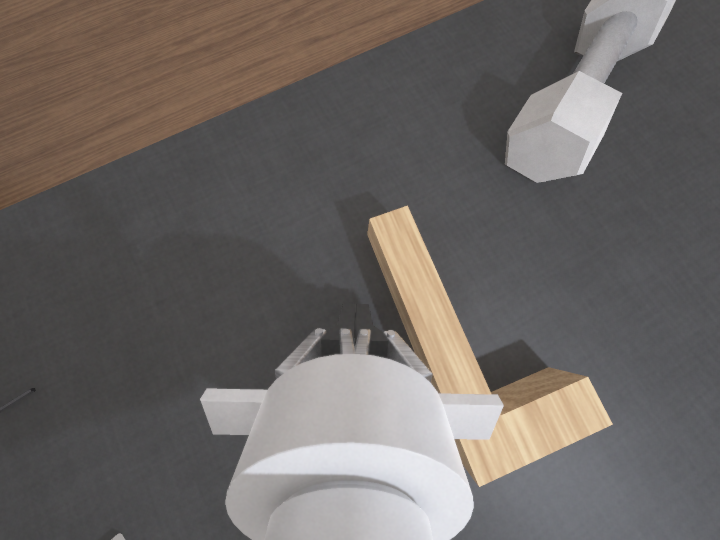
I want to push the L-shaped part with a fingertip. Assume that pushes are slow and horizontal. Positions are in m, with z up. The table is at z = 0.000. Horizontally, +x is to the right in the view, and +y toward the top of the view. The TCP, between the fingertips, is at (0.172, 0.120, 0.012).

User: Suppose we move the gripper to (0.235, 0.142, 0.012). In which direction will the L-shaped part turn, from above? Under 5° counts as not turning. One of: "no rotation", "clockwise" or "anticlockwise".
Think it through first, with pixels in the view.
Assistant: The push goes from (355, 316) to (443, 284).
In the view, it goes mostly right.
The center of mass is at (458, 350).
The push's line passes above the center of mass.
Pushing right, above the center of mass, turns it clockwise.
Answer: clockwise
